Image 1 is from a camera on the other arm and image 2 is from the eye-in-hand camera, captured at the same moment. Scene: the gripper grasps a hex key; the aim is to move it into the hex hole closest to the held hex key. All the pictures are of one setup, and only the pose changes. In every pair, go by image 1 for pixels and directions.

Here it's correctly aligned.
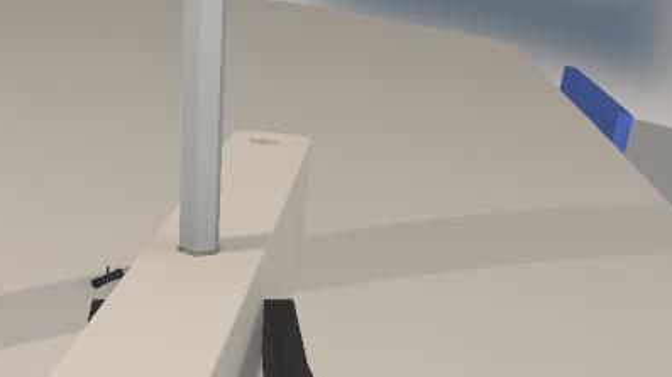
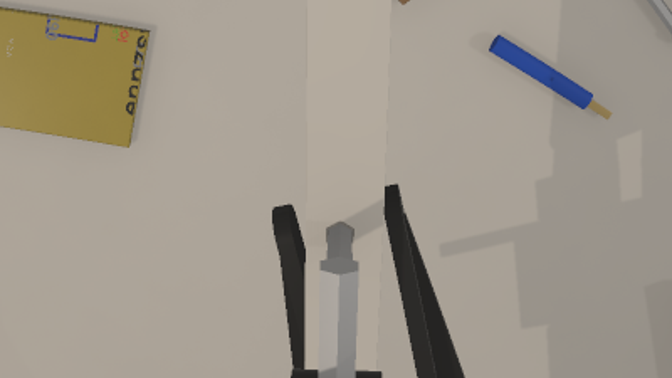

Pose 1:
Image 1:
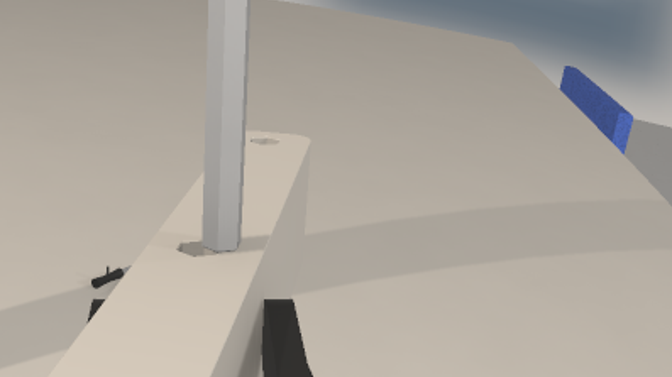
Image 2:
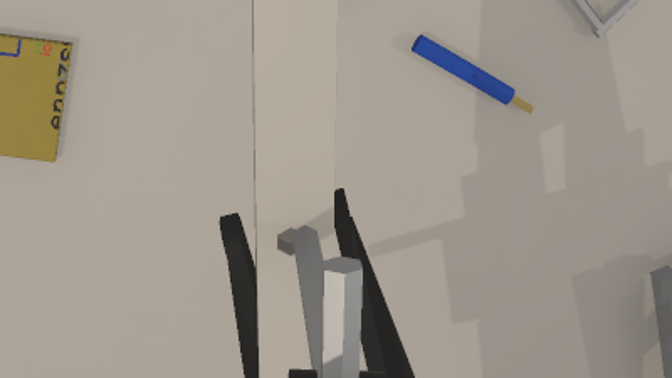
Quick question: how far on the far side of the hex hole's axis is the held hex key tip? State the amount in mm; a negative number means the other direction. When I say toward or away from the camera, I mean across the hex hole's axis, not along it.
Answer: +1
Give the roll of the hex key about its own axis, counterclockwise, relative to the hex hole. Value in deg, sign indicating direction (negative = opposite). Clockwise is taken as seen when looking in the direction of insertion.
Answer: 0.0
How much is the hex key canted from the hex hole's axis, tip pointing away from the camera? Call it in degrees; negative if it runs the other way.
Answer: 0.0
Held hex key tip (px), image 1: [221, 246]
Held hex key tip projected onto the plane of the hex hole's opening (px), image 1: [221, 247]
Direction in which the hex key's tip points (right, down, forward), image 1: [-0.02, 0.93, 0.37]
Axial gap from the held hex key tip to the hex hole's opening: 0 mm

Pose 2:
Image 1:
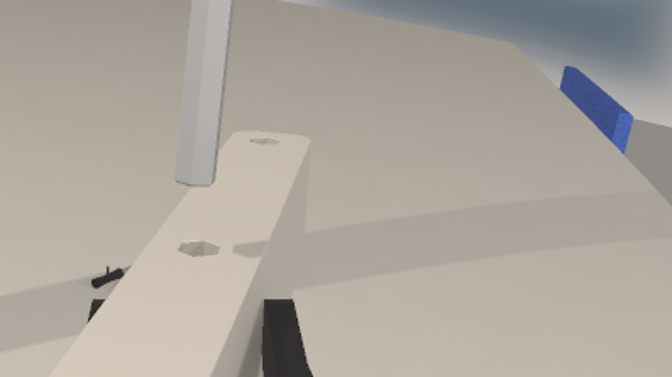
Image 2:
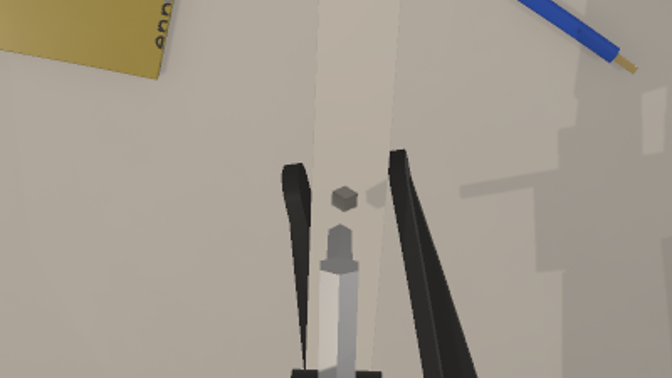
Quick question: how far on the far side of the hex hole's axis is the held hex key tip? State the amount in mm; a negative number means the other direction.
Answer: -4
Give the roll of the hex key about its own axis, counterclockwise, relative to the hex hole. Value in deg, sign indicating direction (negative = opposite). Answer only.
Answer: +1.7
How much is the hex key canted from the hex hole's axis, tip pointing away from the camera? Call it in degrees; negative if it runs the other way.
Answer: -5.2
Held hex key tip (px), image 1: [194, 182]
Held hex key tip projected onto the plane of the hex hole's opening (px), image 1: [192, 256]
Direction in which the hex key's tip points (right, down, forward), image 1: [-0.10, 0.95, 0.29]
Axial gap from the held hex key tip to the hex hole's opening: 12 mm

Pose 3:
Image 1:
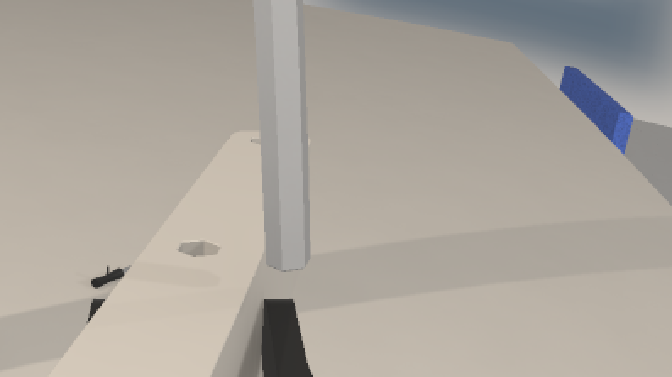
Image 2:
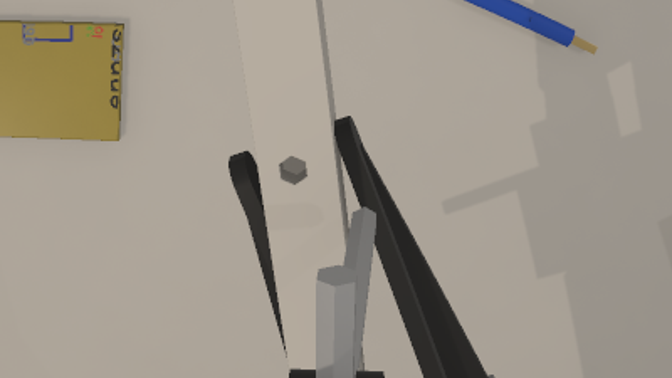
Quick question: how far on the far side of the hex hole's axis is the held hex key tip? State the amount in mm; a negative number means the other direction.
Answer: -14
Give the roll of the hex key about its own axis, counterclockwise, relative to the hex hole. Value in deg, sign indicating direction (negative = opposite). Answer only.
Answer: -7.5
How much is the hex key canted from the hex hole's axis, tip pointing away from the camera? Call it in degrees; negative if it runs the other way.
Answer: +2.8
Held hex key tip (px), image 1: [288, 263]
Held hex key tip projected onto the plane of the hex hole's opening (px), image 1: [286, 290]
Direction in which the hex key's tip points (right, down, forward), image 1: [0.07, 0.91, 0.41]
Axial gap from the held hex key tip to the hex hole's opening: 4 mm

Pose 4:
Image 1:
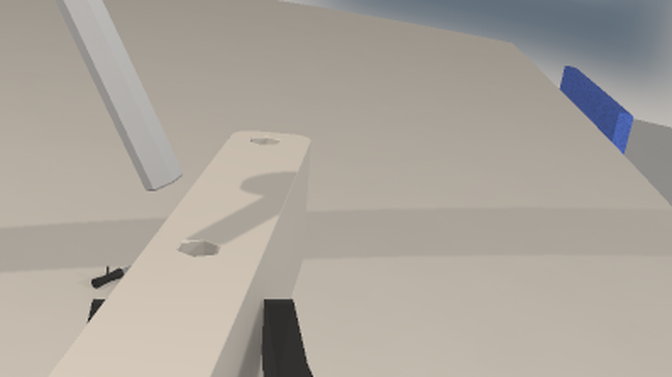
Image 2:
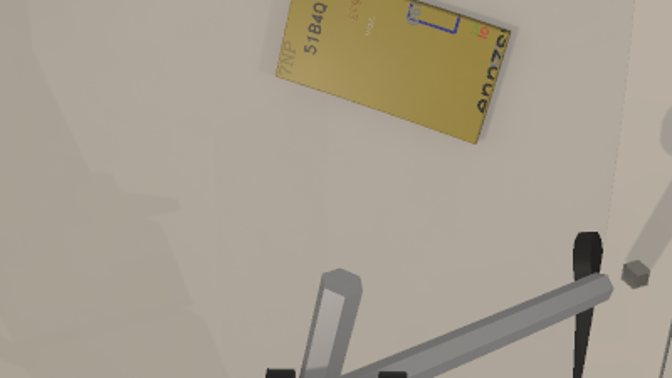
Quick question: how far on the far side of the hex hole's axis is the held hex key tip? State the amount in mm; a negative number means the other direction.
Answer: +1
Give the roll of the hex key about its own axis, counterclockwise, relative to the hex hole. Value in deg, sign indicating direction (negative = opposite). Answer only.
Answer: -16.3
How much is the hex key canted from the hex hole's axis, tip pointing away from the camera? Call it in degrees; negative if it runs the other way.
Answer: -6.0
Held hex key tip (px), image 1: [165, 183]
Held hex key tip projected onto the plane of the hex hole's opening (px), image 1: [164, 243]
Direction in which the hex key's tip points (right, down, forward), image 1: [0.41, 0.88, 0.25]
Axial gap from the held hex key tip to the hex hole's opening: 10 mm
